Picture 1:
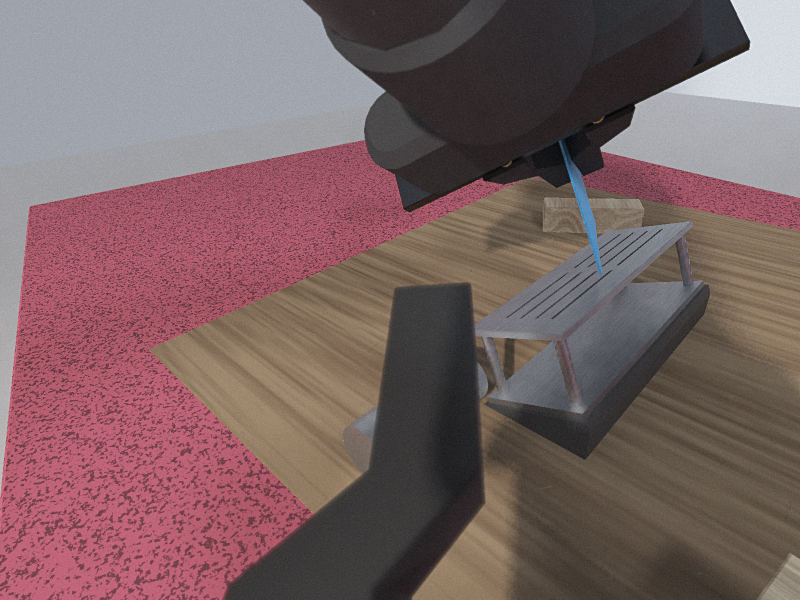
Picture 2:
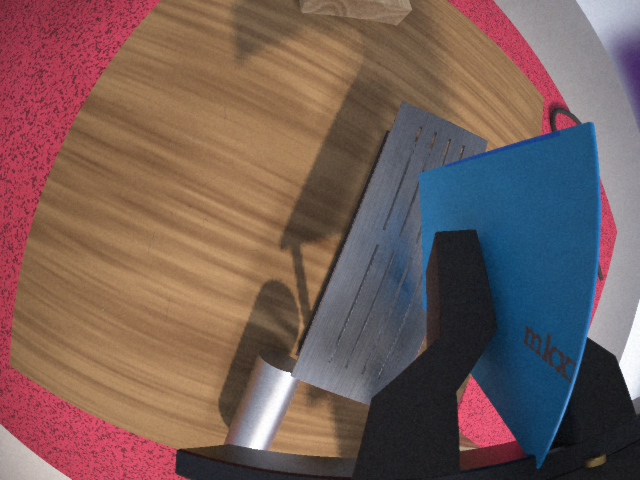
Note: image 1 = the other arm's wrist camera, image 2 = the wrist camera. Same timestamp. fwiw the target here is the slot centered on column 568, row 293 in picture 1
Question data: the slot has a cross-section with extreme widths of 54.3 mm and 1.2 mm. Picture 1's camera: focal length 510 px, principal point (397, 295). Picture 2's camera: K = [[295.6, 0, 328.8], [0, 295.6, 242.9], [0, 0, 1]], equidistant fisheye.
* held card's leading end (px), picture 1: (597, 246)
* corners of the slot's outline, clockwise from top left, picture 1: (535, 317), (594, 271), (596, 271), (538, 317)
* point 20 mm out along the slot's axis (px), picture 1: (557, 251)
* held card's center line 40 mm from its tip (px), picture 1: (574, 171)
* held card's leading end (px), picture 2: (422, 242)
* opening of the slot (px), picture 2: (387, 317)
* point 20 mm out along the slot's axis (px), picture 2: (397, 325)
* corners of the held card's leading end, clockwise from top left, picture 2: (418, 177), (420, 177), (424, 304), (422, 304)
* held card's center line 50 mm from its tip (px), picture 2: (479, 273)
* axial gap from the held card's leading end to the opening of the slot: 10.4 mm
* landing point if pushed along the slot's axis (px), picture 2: (415, 245)
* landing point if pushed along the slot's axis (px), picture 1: (602, 266)

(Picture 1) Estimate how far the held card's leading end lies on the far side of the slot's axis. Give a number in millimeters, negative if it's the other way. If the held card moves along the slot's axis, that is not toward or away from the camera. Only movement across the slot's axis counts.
28.0

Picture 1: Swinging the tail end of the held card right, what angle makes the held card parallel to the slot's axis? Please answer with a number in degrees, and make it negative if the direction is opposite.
4

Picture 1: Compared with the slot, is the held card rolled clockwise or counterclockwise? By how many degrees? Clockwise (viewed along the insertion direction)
counterclockwise, 27 degrees

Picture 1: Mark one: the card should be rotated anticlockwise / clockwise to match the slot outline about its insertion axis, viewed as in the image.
clockwise

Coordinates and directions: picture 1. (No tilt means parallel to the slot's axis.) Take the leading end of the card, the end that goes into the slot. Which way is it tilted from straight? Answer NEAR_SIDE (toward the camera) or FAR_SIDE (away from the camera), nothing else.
FAR_SIDE

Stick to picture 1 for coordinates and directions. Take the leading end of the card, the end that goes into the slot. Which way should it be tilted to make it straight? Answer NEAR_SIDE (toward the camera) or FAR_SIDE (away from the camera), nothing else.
NEAR_SIDE

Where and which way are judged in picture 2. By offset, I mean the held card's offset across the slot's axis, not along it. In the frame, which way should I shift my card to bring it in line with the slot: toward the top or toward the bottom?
bottom
